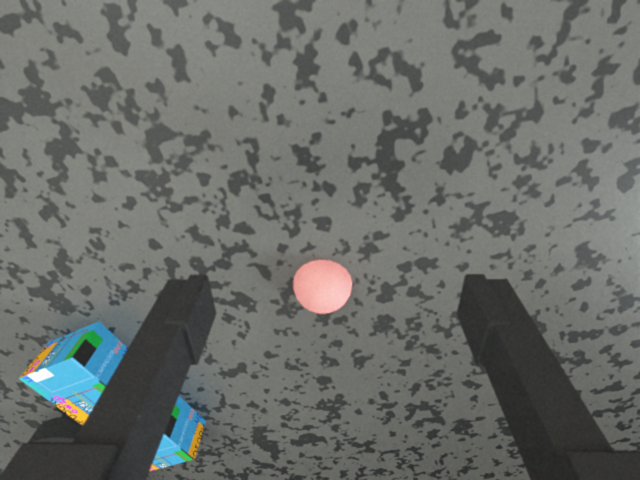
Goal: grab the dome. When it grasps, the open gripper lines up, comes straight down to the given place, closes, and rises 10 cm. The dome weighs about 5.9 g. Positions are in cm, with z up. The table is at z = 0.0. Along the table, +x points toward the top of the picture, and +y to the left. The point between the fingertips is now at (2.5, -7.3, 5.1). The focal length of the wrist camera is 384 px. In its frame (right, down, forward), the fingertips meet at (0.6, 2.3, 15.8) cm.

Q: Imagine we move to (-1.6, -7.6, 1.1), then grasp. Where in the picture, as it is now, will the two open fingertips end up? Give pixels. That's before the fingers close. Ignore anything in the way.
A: (248, 304) and (431, 304)

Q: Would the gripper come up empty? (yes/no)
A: yes
